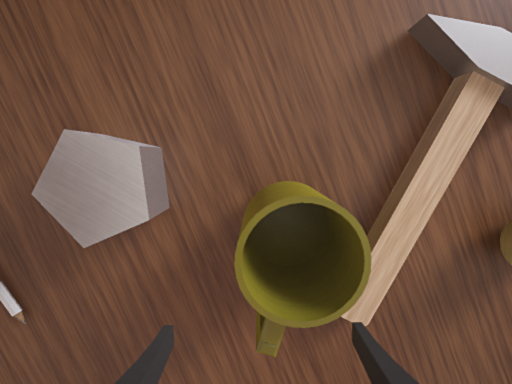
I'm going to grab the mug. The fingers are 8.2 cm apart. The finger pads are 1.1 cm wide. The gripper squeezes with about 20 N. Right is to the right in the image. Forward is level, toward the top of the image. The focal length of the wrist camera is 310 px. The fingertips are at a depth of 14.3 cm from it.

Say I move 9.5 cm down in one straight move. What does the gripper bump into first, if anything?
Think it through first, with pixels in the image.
Path of the gripper's tip: (262, 332) to (261, 261)
Height above the table: 10.3 cm to 0.8 cm
After 1.9 cm, a finger hits the mug at (347, 311).
Answer: The mug
